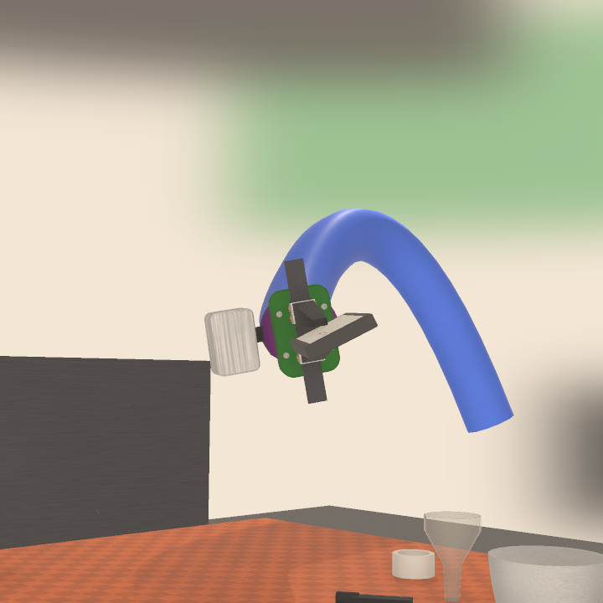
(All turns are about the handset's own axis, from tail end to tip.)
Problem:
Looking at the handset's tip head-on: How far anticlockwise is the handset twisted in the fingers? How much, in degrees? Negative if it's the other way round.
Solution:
+17
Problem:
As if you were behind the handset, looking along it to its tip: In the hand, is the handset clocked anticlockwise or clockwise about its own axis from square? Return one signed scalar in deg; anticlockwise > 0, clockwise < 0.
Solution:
-17
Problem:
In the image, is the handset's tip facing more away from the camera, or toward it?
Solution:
Toward
